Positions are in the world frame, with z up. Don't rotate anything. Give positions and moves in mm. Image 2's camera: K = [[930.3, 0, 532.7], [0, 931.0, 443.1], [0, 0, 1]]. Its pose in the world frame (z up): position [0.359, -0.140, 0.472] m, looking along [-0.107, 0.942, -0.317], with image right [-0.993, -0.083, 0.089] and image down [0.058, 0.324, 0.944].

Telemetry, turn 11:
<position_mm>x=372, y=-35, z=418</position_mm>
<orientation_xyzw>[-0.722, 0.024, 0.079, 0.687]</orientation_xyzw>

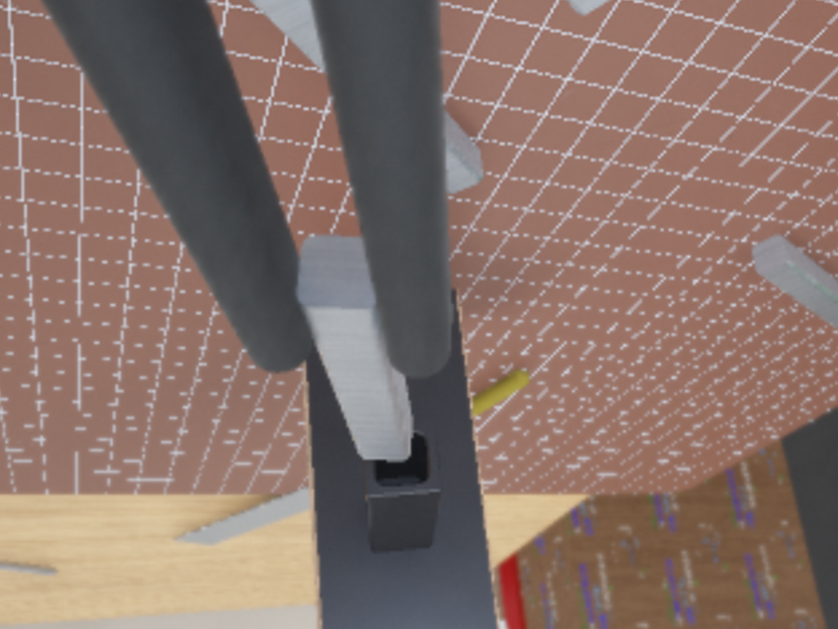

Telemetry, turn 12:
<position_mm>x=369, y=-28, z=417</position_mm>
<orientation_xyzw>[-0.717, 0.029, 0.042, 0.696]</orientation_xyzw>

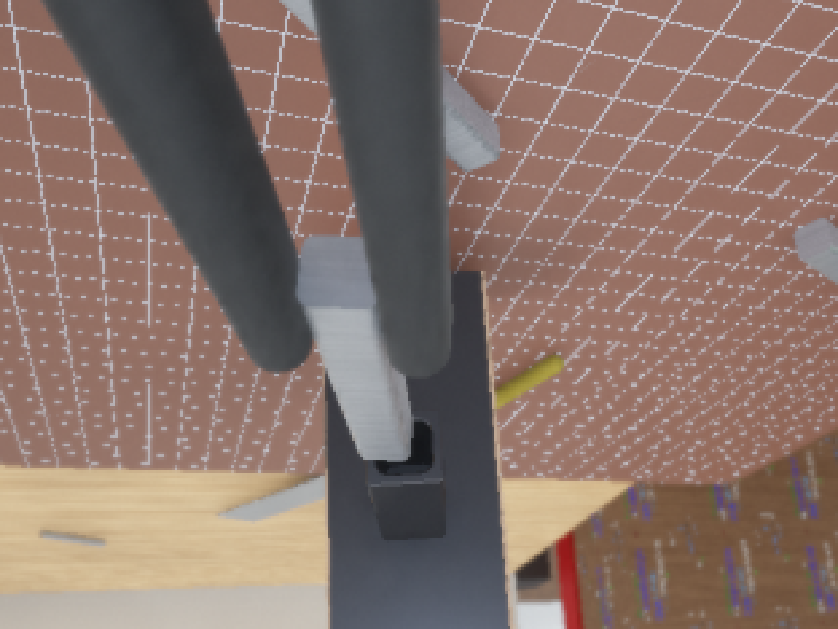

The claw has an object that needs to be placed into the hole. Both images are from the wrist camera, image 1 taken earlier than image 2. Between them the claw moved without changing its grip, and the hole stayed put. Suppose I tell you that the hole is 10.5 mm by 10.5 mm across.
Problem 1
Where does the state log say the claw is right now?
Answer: x=369, y=-28, z=417
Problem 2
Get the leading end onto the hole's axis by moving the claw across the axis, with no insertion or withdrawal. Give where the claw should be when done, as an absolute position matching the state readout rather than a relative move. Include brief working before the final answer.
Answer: Now at x=369, y=-28, z=417
Move by x=-3, y=0, z=0
x: 369 - 3 = 366
y: -28 + 0 = -28
z: 417 + 0 = 417
Answer: x=366, y=-28, z=417
